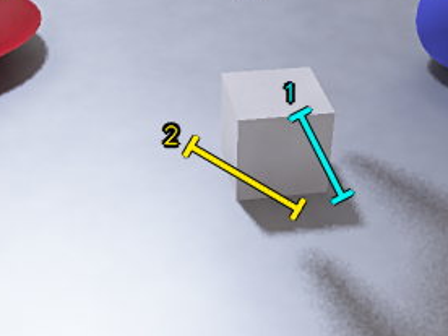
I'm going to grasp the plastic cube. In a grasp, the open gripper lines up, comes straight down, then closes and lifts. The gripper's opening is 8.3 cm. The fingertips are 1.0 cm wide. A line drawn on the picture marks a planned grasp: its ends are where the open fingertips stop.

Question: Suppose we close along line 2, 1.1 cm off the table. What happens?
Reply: It slips out as the fingers close.
